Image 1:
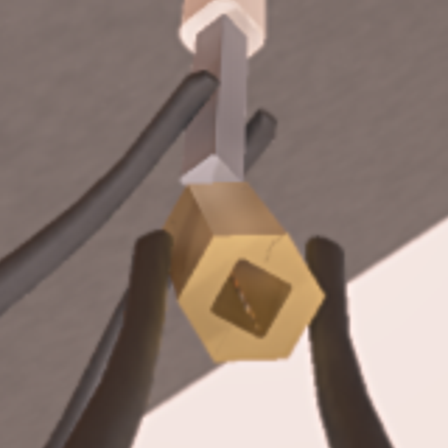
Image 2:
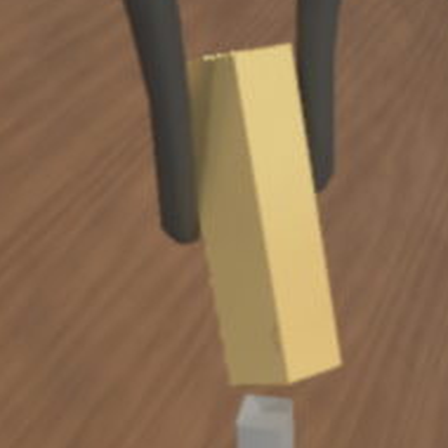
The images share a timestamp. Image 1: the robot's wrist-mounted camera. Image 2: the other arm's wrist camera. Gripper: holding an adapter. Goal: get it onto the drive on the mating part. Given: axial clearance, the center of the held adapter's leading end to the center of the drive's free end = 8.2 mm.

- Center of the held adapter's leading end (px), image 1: [217, 233]
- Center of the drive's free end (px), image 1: [211, 182]
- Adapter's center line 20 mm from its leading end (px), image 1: [233, 263]
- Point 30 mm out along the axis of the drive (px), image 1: [202, 313]
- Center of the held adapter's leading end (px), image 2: [283, 369]
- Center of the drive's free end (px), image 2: [264, 412]
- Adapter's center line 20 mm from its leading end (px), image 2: [256, 211]
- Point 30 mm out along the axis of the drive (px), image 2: [255, 210]
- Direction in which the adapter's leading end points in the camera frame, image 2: [0.17, 0.96, 0.24]
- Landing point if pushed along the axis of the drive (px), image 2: [284, 420]
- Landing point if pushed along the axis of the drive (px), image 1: [219, 200]
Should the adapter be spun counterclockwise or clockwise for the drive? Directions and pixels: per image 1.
Clockwise
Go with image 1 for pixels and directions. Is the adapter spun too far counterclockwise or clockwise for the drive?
Counterclockwise
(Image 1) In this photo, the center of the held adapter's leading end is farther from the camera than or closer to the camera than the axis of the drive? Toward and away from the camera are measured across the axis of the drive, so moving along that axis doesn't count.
Farther
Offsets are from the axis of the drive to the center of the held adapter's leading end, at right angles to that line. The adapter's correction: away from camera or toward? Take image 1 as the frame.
Toward the camera.
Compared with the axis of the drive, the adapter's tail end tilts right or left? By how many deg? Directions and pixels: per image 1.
6 degrees right
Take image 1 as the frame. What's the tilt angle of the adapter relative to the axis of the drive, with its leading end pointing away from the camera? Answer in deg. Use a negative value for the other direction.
23
